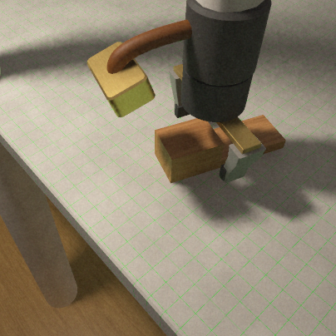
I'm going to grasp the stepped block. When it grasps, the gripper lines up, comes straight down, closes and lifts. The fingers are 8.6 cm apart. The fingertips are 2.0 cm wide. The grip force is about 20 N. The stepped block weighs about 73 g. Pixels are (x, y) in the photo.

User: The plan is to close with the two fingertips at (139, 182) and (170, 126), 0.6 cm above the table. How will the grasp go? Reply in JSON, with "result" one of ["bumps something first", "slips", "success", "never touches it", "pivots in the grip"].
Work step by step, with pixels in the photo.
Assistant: Way in: clear.
The fingers overlap it by 3.0 cm from their tips.
They meet a corner or a slope.
That's too steep for friction to hold.
Answer: {"result": "slips"}
